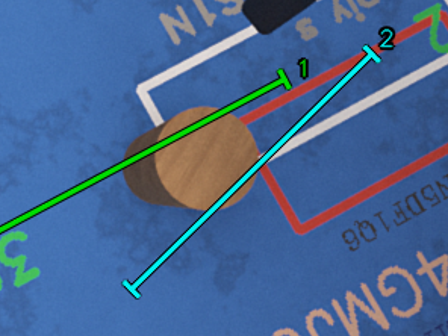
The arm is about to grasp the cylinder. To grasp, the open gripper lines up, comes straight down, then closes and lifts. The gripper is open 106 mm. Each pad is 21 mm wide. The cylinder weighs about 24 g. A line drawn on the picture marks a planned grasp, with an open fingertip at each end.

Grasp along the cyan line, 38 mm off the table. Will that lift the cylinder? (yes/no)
no
